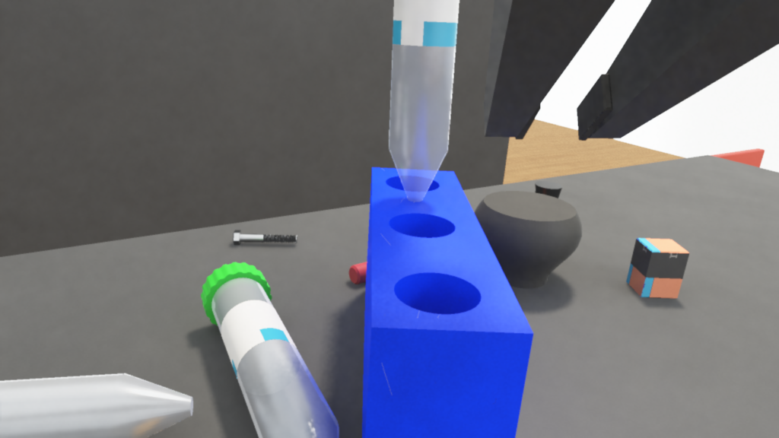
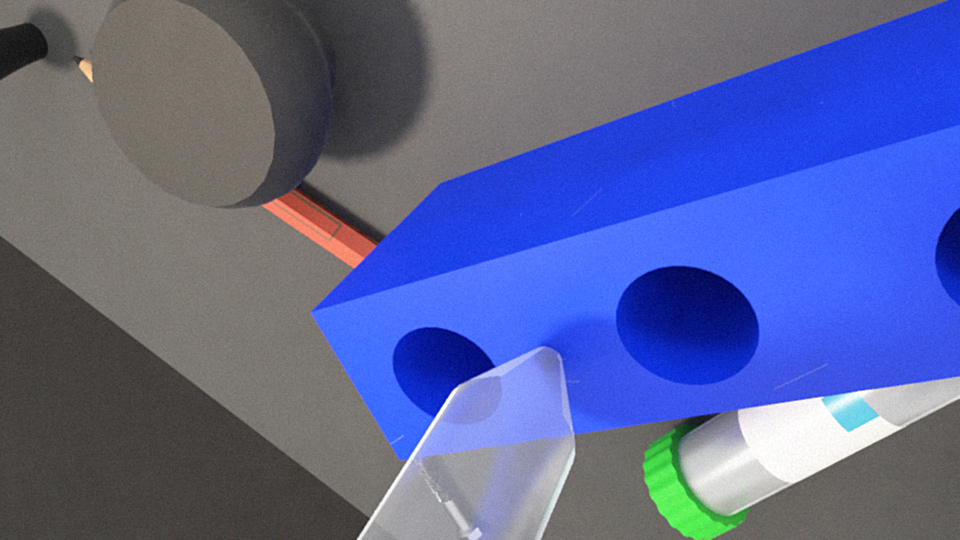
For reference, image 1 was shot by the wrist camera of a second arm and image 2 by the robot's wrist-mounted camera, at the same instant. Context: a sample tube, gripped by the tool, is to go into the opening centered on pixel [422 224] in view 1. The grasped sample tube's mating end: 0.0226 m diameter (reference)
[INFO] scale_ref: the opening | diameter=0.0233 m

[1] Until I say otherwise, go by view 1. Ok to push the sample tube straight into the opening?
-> No. Move the sample tube 3.3 mm right and 26.3 mm closer to the camera. Then push it straight in.
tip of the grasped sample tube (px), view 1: (415, 199)
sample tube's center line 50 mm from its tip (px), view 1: (422, 68)
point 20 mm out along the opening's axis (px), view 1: (426, 169)
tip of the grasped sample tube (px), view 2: (547, 359)
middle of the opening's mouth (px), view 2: (685, 327)
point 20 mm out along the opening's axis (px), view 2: (661, 401)
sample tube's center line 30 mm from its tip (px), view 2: (486, 474)
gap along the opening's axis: 0.2 mm
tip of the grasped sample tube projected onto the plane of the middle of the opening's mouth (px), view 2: (547, 358)
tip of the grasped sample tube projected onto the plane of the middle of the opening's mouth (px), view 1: (415, 200)
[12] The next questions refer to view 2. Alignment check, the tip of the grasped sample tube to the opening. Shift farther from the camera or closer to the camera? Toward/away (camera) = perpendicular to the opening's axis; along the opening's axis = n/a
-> closer
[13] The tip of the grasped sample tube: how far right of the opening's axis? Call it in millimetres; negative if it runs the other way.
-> -19.3
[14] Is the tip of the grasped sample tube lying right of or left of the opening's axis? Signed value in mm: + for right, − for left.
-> -19.3
